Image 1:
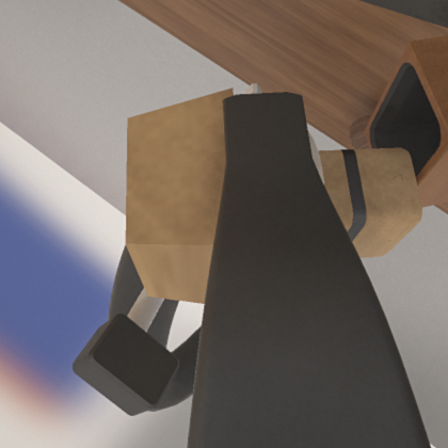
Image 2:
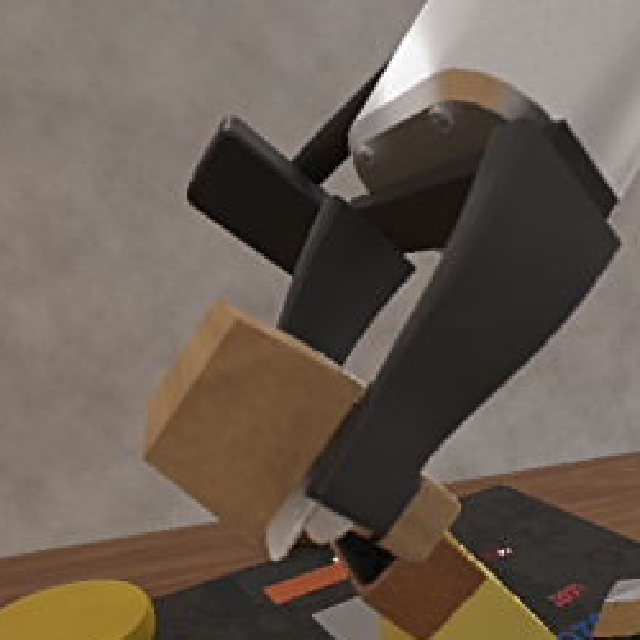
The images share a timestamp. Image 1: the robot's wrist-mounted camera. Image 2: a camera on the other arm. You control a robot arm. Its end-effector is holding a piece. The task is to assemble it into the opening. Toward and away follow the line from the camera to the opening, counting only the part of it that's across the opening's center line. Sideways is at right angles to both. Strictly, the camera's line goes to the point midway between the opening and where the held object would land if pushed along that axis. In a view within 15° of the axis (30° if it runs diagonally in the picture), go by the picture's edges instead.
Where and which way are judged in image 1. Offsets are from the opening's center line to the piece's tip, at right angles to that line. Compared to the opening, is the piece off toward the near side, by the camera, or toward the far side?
Toward the far side, 7.1 mm.
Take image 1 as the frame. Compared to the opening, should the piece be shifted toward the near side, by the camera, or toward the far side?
Toward the near side, 7.1 mm.
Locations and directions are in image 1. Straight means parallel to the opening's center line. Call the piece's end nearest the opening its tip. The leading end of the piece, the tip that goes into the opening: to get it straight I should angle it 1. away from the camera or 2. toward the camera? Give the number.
1
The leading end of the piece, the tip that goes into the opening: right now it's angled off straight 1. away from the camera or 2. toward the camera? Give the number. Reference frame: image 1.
2
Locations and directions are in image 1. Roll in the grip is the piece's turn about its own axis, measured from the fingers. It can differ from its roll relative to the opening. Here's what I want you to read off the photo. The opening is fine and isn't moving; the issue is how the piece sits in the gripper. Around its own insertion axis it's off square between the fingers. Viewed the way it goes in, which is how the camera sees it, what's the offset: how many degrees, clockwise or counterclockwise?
9 degrees clockwise
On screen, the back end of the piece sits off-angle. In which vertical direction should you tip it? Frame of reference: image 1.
Down
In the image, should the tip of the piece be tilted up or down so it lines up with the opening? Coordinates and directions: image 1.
up
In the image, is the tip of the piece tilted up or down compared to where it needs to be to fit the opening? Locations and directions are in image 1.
down
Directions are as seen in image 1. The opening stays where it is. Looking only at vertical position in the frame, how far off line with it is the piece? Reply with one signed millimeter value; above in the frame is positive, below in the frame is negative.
-17.4 mm
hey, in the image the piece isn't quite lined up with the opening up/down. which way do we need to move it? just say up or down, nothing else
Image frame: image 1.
up
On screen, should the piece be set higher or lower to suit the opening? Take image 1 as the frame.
higher
